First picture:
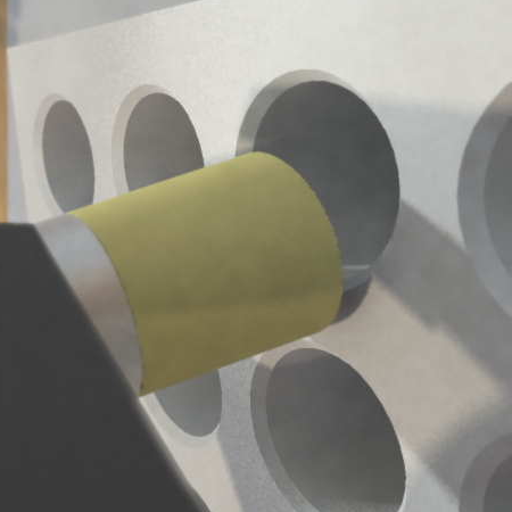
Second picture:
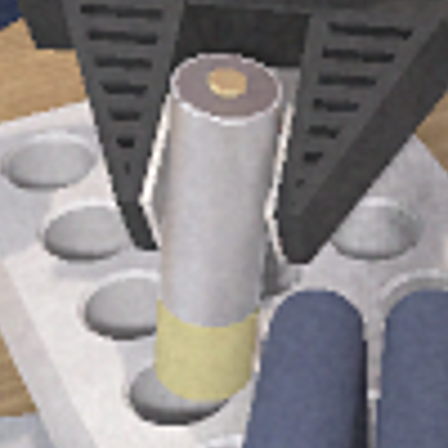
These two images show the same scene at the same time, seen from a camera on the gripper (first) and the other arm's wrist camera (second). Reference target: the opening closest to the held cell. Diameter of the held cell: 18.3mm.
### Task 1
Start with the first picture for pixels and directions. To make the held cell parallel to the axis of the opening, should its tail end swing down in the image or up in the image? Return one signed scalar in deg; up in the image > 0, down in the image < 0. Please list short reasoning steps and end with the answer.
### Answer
Tip at (279, 242)
10 mm back along its center line: (186, 275)
If it were straight, that would be at (189, 263)
The difference has a component of 11.1 px down in the image
At about 10.67 px/mm, that's 11.1 / 10.67 = 1.0 mm
Its tail end leans asin(1.0 / 10) = 6° that way, so its tip points up in the image
Final answer: 6

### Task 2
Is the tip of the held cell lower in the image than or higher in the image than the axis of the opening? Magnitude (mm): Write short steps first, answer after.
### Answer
Tip at (279, 242), opening at (306, 184)
Gap along the axis ≈ 3.0 mm
Pushed straight in, it lands at (305, 236)
Its miss has a component of 51.4 px down in the image
Scale that way ≈ 10.41 px/mm
Offset = 51.4 / 10.41 = 4.9 mm
Final answer: 4.9 mm lower

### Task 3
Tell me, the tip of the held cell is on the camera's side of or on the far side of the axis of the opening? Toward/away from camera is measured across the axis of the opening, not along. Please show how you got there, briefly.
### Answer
The first picture: tip at (279, 242), opening at (306, 184)
The second picture: tip at (203, 367), opening at (178, 386)
Let g be the gap along the axis, d the offset away from the first picture's camera, and s the offset downward in the first picture
s ≈ 4.9 mm
In the first picture it looks 3.3 mm out along the axis: 0.77 g + 0.64 d - 0.02 s = 3.3
In the second picture it looks 2.8 mm out along the axis: 0.73 g - 0.6 d + 0.33 s = 2.8
Solving: g = 3.0 mm, d = 1.7 mm
Final answer: far side

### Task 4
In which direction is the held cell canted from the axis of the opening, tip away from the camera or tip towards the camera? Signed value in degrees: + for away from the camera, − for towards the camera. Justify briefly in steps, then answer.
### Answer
Tip at (279, 242)
10 mm back along its center line: (186, 275)
If it were straight, that would be at (189, 263)
The difference has a component of 7.5 px away from the camera
At about 5.9 px/mm, that's 7.5 / 5.9 = 1.3 mm
Its tail end leans asin(1.3 / 10) = 7° that way, so its tip points towards the camera
Final answer: -7

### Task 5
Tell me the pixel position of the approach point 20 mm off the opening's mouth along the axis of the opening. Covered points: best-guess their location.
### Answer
(119, 223)

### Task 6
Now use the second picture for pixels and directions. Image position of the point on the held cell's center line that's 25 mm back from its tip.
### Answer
(211, 269)

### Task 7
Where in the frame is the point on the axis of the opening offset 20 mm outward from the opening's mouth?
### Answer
(165, 306)

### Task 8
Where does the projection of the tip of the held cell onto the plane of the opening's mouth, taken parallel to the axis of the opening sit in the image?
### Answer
(205, 379)
